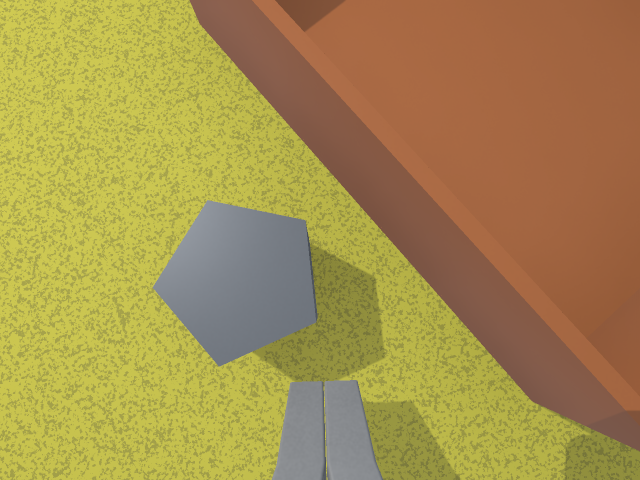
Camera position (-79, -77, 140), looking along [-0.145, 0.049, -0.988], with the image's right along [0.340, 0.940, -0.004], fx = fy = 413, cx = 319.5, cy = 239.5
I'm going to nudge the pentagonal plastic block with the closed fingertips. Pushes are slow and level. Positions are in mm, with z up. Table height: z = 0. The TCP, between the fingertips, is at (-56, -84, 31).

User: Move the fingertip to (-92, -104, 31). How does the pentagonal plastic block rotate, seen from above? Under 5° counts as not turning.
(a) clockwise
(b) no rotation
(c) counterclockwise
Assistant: a

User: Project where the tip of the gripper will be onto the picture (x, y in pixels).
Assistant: (206, 292)
